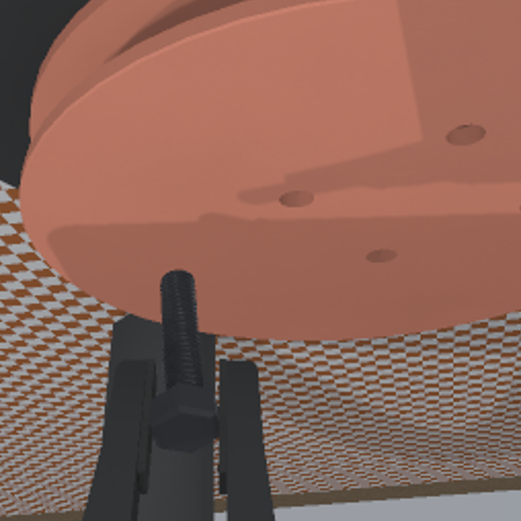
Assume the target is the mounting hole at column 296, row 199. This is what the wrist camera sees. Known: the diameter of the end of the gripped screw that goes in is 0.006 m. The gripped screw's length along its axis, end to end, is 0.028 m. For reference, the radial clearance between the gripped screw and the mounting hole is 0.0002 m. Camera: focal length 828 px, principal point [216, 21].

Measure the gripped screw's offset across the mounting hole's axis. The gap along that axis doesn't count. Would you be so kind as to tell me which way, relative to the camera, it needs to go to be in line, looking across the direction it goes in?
Away from the camera

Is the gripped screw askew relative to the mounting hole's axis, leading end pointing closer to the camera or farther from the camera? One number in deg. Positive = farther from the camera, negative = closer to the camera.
20

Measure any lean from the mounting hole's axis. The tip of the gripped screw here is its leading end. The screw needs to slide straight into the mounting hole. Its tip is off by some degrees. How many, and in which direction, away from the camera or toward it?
20 degrees, away from the camera.

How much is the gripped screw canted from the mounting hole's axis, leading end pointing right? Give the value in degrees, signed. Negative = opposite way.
-4

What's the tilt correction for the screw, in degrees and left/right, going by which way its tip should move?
4° right

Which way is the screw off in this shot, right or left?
It's off to the left.

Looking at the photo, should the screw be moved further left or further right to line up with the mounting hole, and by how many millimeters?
Further right, 22 mm

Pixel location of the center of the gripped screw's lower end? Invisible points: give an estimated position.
[177, 281]

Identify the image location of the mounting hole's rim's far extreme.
[296, 207]

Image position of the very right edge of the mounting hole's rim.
[314, 198]

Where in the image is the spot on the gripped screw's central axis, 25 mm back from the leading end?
[185, 414]

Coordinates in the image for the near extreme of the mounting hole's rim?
[297, 190]

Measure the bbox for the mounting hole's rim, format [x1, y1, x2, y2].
[279, 190, 314, 207]

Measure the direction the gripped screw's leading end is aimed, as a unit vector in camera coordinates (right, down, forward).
[-0.08, -0.49, 0.87]

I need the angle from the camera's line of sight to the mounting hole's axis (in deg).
62 degrees

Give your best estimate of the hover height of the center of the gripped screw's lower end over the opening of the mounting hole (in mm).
16 mm

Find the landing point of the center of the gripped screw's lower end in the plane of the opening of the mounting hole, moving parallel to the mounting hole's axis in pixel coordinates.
[177, 197]

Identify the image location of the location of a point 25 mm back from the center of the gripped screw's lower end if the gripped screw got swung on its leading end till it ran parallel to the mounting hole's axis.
[177, 442]
